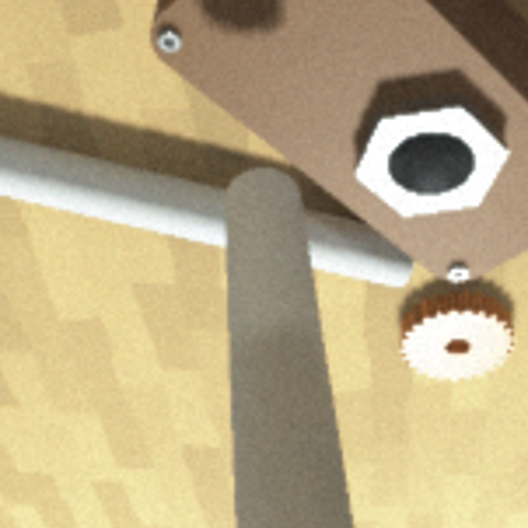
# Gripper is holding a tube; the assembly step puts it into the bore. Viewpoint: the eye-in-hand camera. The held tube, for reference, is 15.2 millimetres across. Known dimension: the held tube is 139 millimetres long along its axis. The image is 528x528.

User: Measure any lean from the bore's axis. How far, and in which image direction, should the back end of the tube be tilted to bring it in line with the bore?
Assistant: 6° to the left
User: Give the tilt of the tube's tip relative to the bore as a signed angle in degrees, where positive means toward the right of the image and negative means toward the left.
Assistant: -6°
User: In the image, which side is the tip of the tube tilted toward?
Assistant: Left
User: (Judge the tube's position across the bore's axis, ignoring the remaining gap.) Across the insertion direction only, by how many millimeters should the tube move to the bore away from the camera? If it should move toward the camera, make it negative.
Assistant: +6.6 mm
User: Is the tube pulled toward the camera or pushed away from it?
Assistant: pulled
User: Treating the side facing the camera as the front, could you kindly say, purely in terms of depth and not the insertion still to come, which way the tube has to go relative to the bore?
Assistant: Toward the back
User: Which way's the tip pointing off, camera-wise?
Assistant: Away from the camera.
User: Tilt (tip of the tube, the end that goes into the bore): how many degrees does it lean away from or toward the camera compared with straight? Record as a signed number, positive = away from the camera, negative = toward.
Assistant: 17°
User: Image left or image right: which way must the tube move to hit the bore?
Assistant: Image right
